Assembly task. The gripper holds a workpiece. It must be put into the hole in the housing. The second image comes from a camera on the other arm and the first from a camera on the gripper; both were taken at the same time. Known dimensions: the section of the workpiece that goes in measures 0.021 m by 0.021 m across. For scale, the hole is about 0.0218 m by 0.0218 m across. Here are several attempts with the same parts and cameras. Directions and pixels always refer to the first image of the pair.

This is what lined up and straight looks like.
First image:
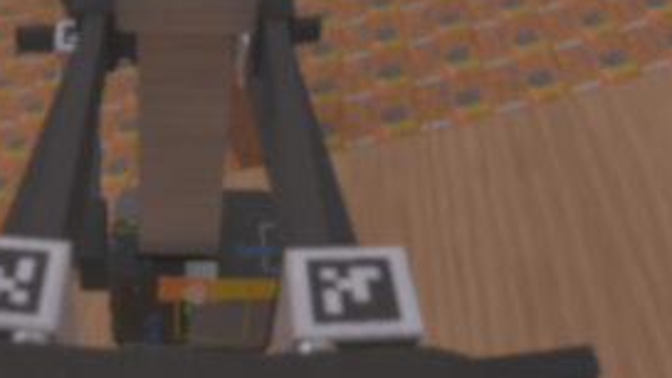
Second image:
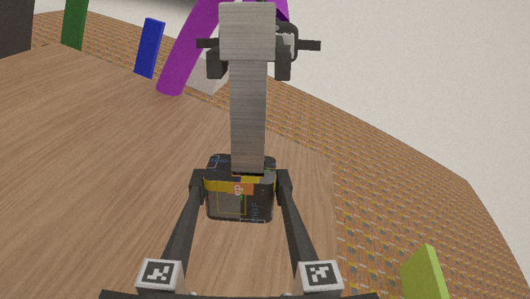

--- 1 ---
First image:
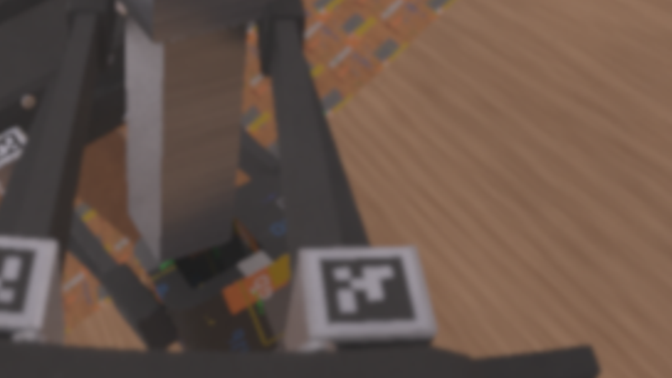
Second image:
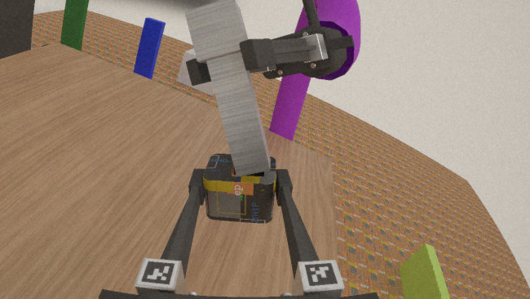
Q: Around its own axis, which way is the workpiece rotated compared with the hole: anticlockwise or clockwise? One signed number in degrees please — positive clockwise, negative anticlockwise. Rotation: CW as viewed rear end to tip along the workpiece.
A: -1.2
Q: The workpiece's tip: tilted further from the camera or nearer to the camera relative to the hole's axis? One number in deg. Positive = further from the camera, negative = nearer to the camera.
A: 9.5
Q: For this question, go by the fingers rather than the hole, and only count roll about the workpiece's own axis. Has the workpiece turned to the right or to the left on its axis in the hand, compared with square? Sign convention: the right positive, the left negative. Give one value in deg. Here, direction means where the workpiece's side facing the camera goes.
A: 26.7

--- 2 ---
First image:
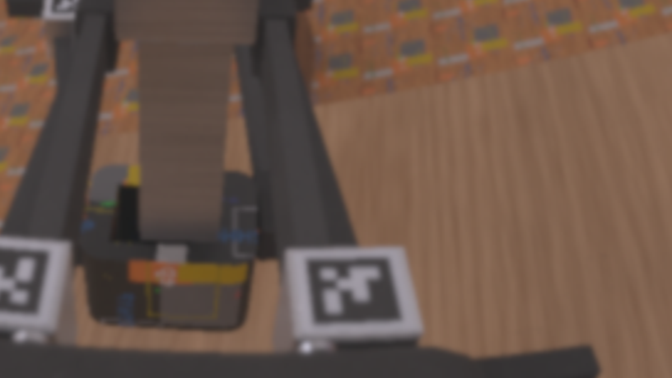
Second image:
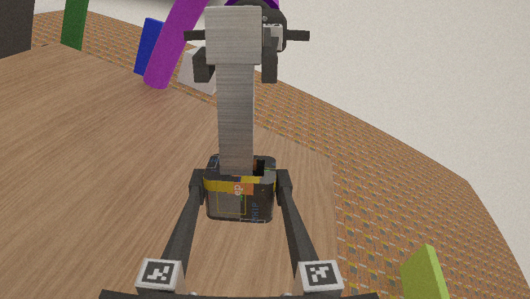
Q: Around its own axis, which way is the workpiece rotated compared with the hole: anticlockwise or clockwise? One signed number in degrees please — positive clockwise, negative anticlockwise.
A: -1.8
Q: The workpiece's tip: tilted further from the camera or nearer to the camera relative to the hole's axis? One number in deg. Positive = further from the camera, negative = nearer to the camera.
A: 0.0
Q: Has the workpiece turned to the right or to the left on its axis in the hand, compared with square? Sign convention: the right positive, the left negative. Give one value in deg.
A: 0.0

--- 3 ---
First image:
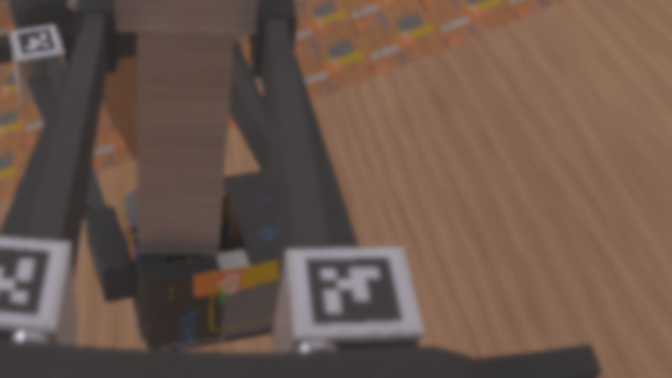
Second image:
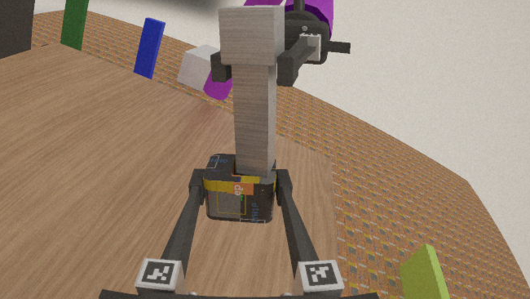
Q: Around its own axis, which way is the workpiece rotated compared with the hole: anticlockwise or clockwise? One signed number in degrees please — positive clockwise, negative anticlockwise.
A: 12.7
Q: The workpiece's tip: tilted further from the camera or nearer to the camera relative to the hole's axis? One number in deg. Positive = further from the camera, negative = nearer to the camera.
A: -1.5
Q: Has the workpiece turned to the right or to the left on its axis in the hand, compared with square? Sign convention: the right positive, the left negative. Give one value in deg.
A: 0.0

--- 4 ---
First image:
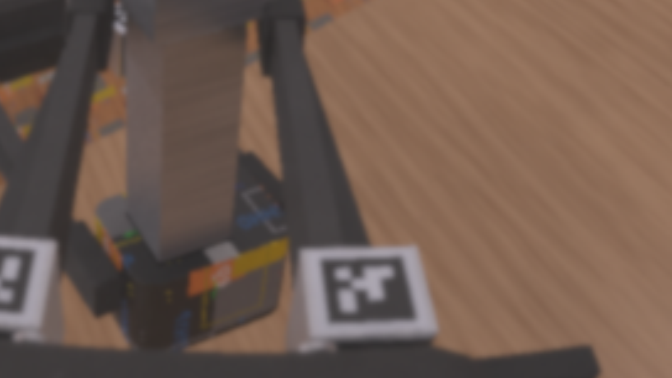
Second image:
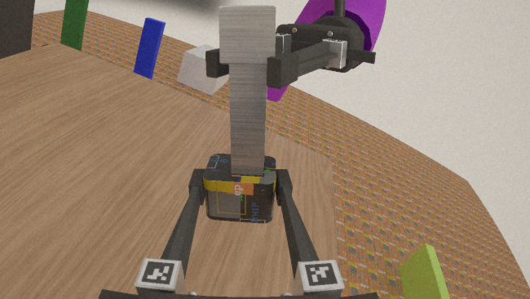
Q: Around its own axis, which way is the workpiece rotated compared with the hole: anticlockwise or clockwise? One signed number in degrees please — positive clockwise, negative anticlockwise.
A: 0.0
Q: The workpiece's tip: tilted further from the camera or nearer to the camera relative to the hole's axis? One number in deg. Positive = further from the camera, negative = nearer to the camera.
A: 0.0
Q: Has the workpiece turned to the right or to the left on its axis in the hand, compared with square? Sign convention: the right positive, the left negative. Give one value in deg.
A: 27.8
